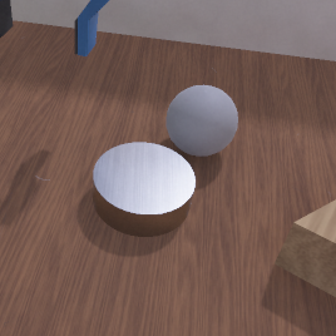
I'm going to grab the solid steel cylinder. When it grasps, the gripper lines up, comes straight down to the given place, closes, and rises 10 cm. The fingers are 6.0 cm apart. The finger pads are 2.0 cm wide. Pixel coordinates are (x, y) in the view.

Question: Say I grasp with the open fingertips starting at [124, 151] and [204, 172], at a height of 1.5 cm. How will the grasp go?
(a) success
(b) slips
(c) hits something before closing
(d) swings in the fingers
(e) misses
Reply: c
